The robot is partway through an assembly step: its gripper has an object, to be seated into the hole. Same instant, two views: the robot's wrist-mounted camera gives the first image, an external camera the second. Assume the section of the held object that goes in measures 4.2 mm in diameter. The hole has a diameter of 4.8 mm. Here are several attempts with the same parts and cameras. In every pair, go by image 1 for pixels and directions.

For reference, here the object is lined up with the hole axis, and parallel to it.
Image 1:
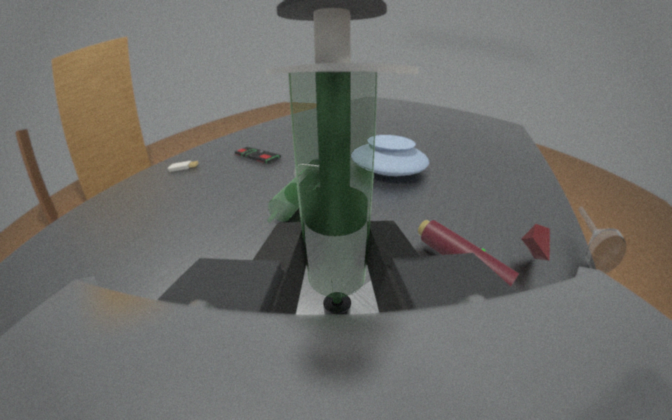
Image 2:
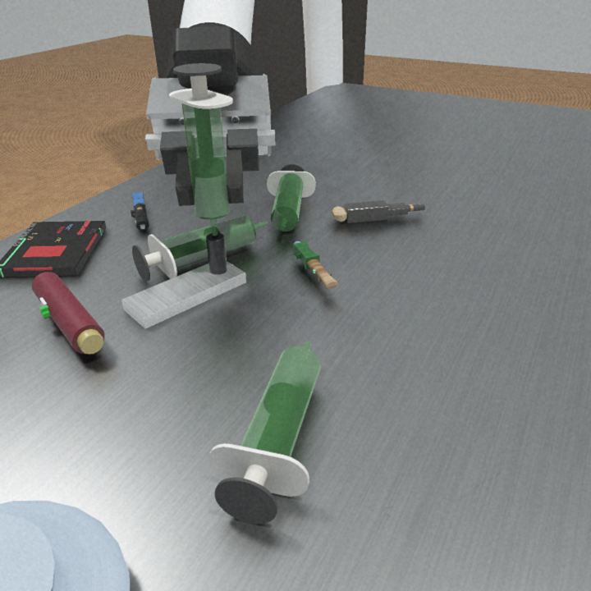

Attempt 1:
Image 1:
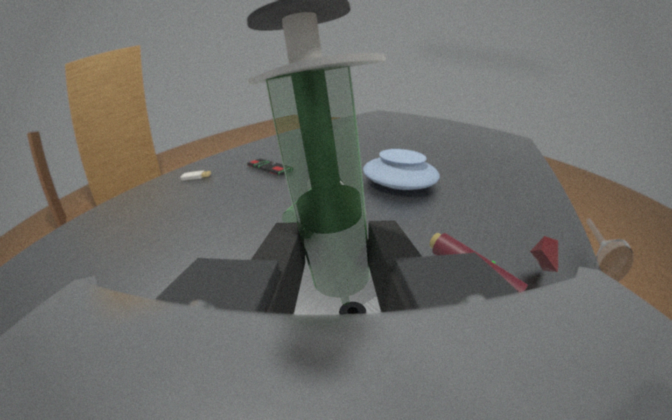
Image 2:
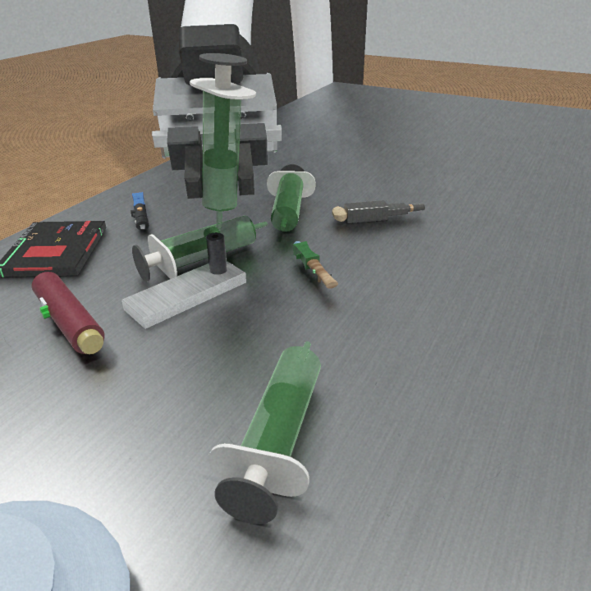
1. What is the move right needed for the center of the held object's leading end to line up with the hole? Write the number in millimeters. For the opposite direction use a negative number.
+3.1
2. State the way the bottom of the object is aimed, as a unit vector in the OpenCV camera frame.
[0.13, 0.86, 0.50]
